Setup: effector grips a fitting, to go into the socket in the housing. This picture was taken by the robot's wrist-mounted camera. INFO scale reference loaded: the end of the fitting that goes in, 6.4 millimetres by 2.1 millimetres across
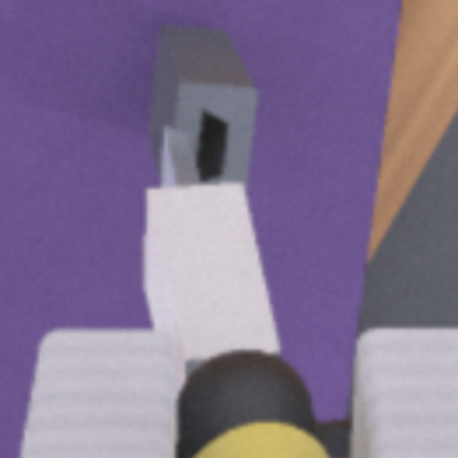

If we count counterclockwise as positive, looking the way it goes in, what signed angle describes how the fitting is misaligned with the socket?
6°

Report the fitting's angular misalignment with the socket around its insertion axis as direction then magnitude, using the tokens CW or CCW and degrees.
CCW 6

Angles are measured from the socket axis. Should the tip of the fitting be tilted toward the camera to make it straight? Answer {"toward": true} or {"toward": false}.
{"toward": false}

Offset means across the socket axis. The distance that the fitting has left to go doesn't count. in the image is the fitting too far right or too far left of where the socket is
too far left

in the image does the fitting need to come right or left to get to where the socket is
right

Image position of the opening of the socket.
[211, 148]

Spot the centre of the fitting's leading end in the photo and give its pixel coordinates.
[175, 155]

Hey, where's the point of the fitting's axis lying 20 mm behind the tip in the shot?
[207, 296]

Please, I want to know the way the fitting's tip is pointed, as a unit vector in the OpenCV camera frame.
[-0.23, -0.45, 0.86]

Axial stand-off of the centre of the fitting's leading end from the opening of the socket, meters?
0.0009 m

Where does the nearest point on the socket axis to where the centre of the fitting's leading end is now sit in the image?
[212, 151]
